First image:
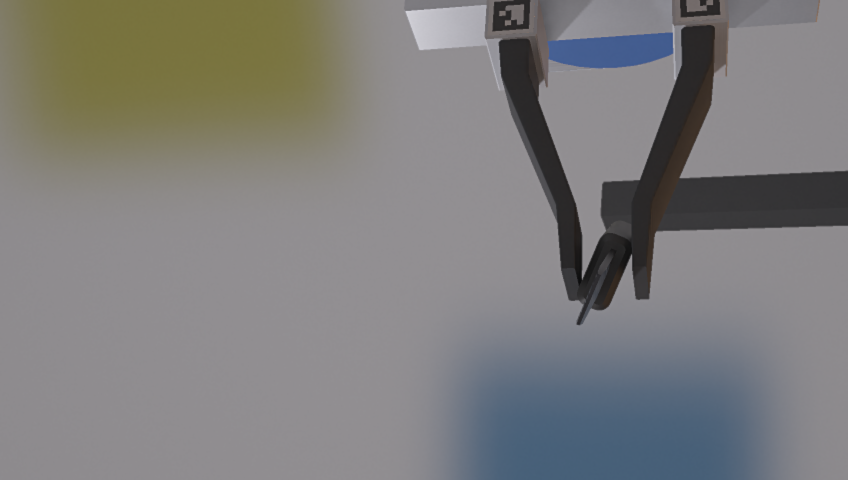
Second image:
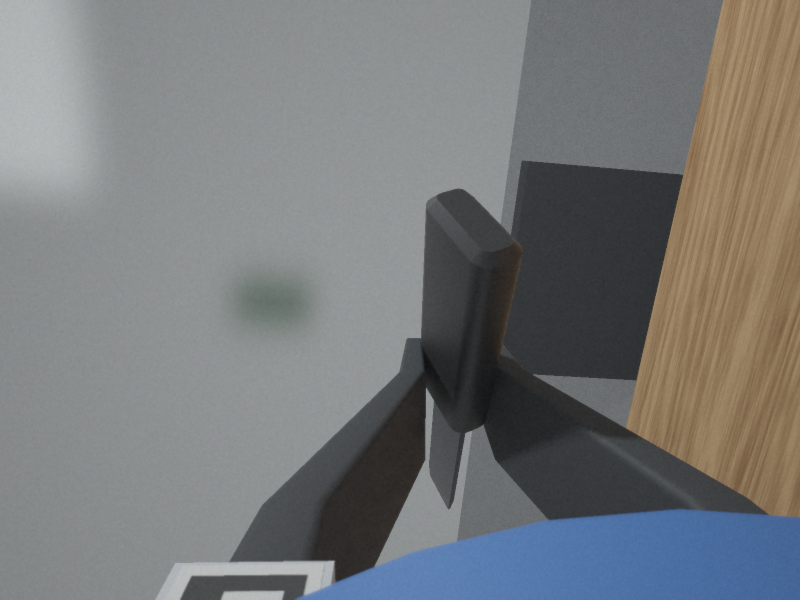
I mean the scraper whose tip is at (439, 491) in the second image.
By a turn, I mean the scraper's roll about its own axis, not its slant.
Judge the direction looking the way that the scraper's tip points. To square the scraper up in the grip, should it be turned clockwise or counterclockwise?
clockwise
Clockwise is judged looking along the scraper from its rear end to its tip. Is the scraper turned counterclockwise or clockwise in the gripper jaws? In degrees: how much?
counterclockwise, 25°
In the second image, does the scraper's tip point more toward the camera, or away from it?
away
